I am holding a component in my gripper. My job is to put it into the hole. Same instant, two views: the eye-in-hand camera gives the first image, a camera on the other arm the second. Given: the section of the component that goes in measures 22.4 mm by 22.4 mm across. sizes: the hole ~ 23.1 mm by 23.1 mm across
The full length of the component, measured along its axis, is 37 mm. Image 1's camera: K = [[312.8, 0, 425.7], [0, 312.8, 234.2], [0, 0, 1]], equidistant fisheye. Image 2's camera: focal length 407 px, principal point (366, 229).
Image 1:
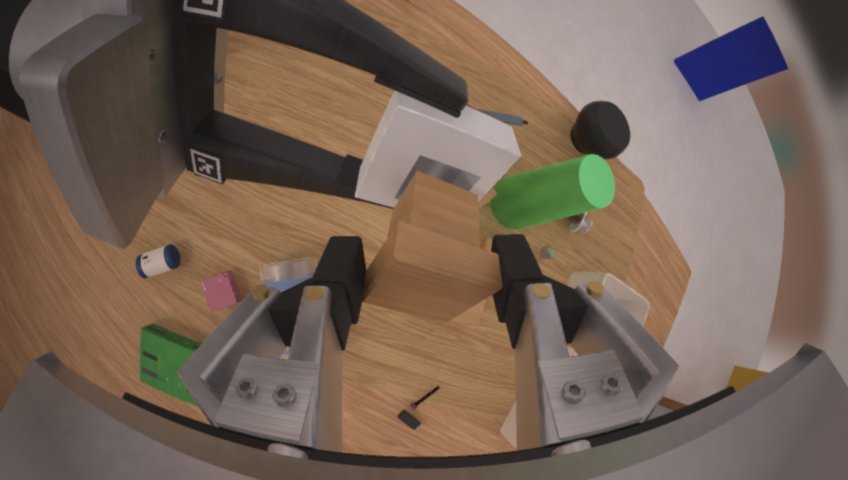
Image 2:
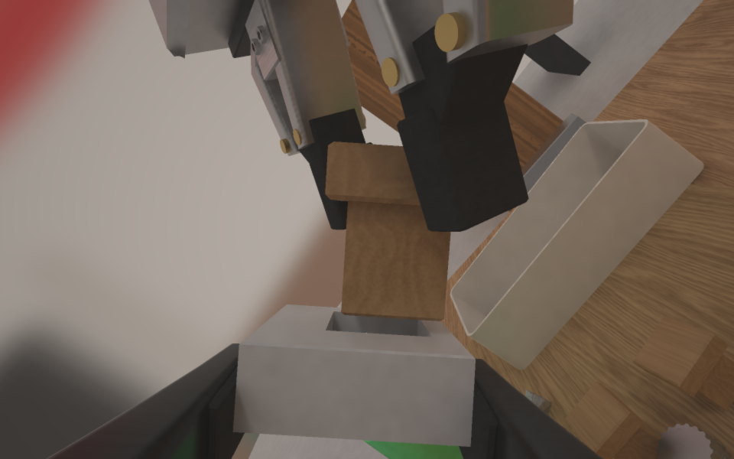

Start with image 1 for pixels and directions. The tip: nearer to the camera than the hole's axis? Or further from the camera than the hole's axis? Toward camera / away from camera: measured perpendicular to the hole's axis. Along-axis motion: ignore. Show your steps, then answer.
Image 1: tip at (433, 201), hole at (436, 187)
Image 2: tip at (389, 306), hole at (377, 322)
Let g be the gap along the axis, d the offset away from image 1's camera, and s the offset to the right in image 1
s ≈ -1.1 mm
In image 1 it looks 4.7 mm out along the axis: 0.74 g + 0.68 d = 4.7
In image 2 it looks 2.7 mm across the axis (right is positive): 0.86 d - 0.5 s = 2.7
Solving: g = 4.1 mm, d = 2.5 mm
=> Further
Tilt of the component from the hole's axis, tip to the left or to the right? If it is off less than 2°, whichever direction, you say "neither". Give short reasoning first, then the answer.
Tip at (433, 201)
30 mm back along its center line: (427, 277)
If it were straight, that would be at (435, 278)
The difference has a component of 7.8 px to the left
At about 3.38 px/mm, that's 7.8 / 3.38 = 2.3 mm
Its back end leans asin(2.3 / 30) = 4° that way, so its tip points to the right
=> Right
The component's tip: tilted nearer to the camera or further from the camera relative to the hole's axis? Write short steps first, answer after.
Tip at (433, 201)
30 mm back along its center line: (427, 277)
If it were straight, that would be at (435, 278)
The difference has a component of 1.7 px nearer to the camera
At about 1.48 px/mm, that's 1.7 / 1.48 = 1.1 mm
Its back end leans asin(1.1 / 30) = 2° that way, so its tip points further from the camera
=> Further
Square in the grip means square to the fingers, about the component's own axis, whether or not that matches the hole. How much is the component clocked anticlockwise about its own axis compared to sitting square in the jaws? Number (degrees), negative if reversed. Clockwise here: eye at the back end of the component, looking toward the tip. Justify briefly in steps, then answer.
Across its tip, its midline runs from (406, 191) to (459, 211)
Square in the fingers, that would run from (403, 199) to (463, 202)
So it's rolled about 26° clockwise
=> -26
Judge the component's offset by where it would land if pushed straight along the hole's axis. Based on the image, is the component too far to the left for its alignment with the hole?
Yes
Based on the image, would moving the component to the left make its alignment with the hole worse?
Yes
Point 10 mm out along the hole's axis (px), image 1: (437, 209)
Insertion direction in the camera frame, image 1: [-0.01, -0.83, 0.56]
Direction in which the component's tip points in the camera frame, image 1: [0.07, -0.81, 0.59]
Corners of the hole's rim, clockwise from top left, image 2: (333, 311), (418, 316), (432, 337), (325, 330)
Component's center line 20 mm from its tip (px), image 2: (395, 224)
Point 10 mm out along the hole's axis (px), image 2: (379, 281)
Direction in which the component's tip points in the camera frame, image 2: [-0.07, 1.00, 0.06]
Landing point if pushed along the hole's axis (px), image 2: (388, 323)
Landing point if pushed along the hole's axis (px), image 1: (433, 192)
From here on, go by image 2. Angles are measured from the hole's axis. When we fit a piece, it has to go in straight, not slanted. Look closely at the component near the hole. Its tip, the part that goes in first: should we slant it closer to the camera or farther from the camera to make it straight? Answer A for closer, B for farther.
A
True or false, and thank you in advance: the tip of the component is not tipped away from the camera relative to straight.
False
